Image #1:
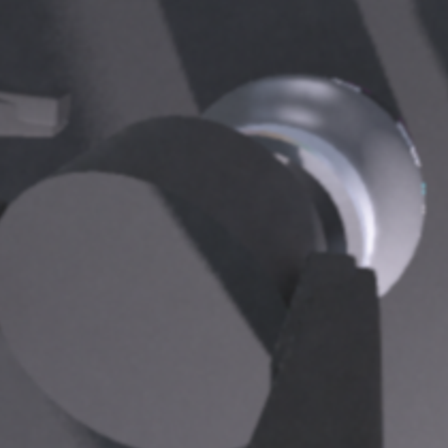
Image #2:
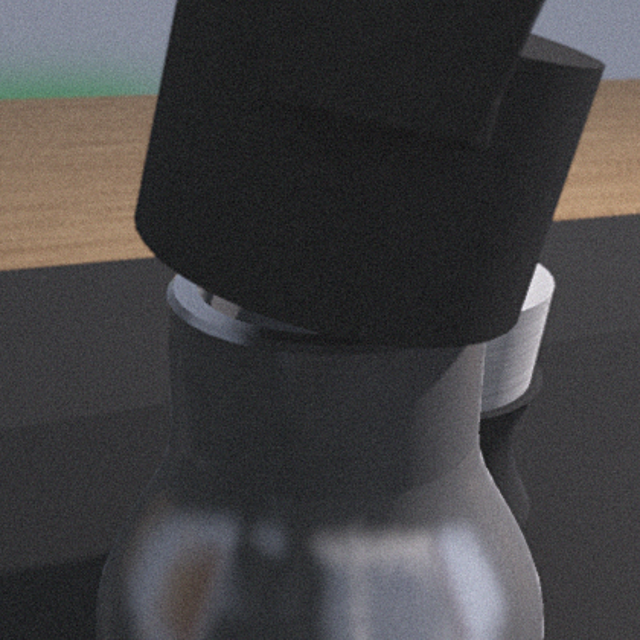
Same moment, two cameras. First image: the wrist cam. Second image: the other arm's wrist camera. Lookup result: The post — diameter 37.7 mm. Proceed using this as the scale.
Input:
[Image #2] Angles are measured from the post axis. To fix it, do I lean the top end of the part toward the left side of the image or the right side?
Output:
Left side

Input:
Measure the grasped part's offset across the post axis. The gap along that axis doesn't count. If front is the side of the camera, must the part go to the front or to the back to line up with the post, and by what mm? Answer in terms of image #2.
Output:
To the back, 8.3 mm.
